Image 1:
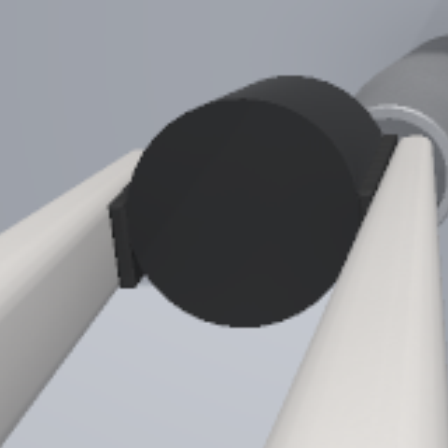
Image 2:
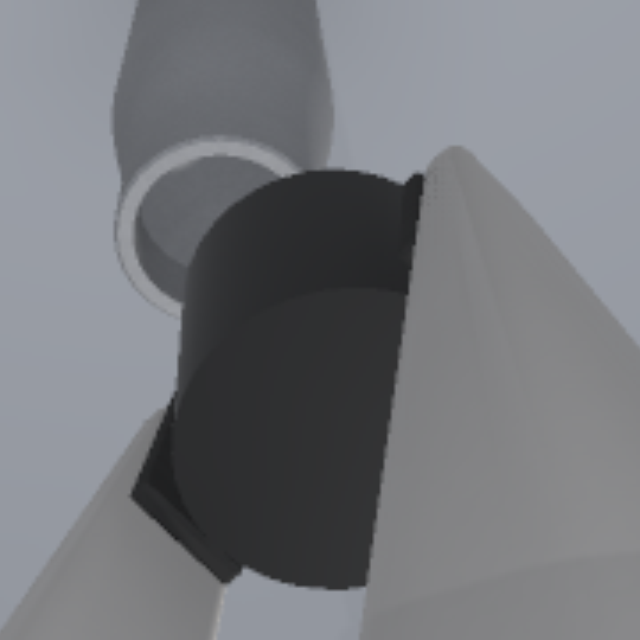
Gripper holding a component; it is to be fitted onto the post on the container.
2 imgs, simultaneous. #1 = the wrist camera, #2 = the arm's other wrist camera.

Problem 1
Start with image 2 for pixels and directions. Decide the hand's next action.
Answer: Shift the component 11 mm to the left and 3 mm further from the camera. Then push it straight on.
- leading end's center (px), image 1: (293, 173)
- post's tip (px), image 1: (388, 176)
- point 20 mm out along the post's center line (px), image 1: (367, 203)
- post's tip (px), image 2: (220, 234)
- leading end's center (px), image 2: (330, 302)
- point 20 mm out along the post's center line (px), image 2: (217, 317)
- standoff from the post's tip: 23 mm
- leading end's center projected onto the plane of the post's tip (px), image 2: (318, 208)
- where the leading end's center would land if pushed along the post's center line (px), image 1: (326, 145)
